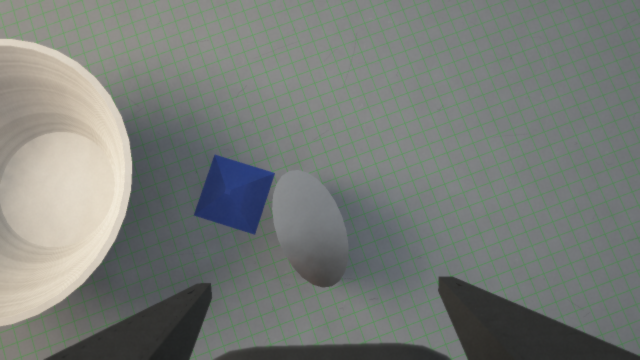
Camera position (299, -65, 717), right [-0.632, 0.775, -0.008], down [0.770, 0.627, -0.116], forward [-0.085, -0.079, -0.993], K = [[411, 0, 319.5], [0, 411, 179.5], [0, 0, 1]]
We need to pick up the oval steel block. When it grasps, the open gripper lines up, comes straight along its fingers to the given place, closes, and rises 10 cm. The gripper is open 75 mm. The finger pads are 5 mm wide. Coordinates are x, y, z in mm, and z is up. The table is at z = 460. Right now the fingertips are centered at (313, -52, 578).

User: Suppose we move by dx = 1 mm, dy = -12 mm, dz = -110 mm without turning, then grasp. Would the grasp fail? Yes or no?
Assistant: No

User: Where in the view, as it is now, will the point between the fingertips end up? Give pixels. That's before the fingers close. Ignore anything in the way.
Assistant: (306, 249)

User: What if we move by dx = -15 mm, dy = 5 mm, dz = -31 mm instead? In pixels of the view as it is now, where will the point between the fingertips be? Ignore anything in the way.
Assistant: (358, 255)

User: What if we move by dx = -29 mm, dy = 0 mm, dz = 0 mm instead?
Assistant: (379, 218)
